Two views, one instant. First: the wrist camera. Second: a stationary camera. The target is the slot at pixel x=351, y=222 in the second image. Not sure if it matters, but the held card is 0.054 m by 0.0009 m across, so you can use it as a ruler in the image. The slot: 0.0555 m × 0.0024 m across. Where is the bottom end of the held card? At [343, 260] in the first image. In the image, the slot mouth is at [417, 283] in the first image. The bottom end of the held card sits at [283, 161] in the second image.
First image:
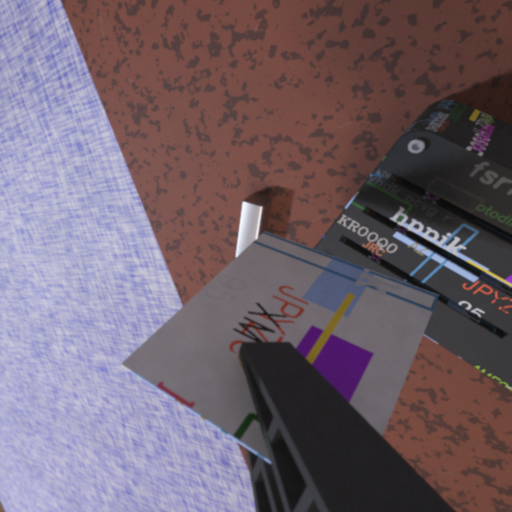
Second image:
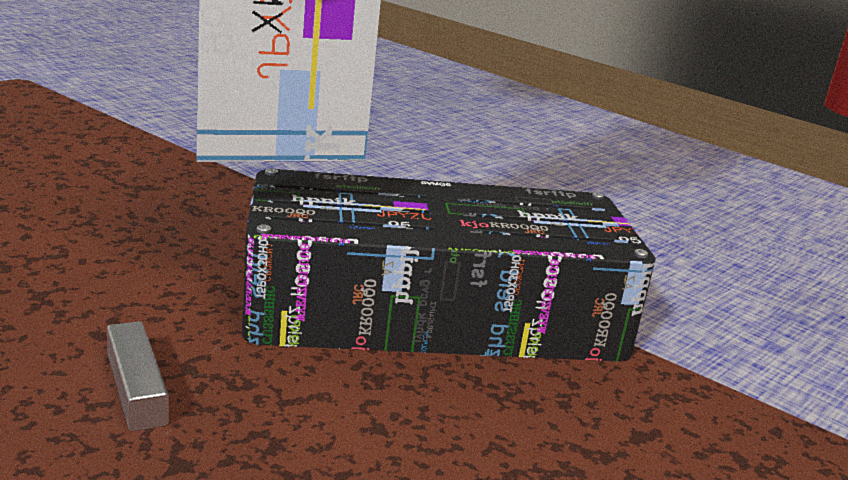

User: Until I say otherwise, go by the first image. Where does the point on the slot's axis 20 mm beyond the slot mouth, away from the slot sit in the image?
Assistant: [402, 313]

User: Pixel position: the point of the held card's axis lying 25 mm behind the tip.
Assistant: [316, 296]

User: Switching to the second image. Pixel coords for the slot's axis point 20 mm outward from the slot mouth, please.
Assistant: [356, 165]

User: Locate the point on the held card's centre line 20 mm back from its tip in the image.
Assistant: [287, 99]

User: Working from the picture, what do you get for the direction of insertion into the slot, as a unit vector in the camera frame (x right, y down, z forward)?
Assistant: [-0.12, 0.91, 0.41]

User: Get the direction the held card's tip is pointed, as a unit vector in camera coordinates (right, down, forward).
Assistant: [-0.12, 0.91, 0.39]

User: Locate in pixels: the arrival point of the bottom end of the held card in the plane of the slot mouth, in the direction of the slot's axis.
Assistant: [280, 213]

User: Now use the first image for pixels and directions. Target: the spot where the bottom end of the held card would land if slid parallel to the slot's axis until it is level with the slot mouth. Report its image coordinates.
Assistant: [359, 238]

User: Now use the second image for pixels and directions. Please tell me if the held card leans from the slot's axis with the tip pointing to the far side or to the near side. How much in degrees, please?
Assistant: 1° to the near side

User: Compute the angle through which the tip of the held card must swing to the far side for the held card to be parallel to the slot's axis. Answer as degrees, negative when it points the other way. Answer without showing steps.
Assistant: +1

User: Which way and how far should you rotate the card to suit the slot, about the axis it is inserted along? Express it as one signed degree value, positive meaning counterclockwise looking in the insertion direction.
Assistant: -15°

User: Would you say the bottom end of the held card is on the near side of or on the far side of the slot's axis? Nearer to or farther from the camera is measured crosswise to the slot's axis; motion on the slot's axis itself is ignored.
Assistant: far side
